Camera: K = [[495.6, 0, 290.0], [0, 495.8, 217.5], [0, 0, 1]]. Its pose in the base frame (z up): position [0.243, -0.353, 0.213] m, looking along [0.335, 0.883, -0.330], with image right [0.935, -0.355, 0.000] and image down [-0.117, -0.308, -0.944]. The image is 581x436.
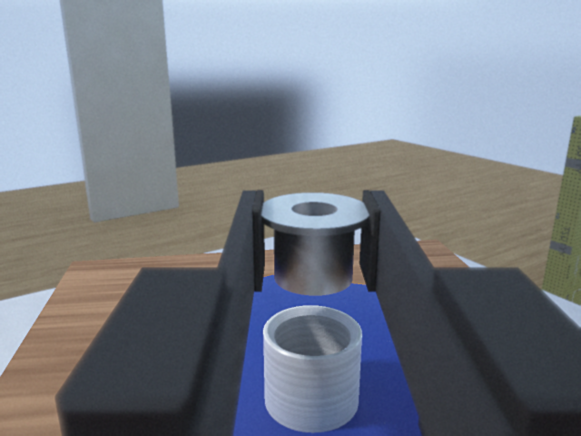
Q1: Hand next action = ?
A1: It's lined up and straight, so slide it straight in.
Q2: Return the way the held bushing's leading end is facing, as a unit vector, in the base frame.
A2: [0.00, 0.00, -1.00]
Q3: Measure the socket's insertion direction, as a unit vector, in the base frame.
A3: [0.00, 0.00, -1.00]
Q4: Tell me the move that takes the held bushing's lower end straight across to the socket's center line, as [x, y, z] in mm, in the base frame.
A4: [0.0, 0.0, 0.0]
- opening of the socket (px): (312, 329)
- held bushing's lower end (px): (313, 276)
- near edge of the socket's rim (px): (312, 351)
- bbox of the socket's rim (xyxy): [274, 309, 350, 351]
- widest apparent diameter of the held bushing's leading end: 78 px
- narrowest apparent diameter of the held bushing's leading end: 35 px
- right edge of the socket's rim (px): (351, 330)
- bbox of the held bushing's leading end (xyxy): [274, 260, 352, 295]
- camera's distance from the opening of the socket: 15.4 cm
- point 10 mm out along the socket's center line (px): (313, 299)
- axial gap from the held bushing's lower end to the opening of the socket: 17.5 mm
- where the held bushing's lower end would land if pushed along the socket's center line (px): (312, 329)
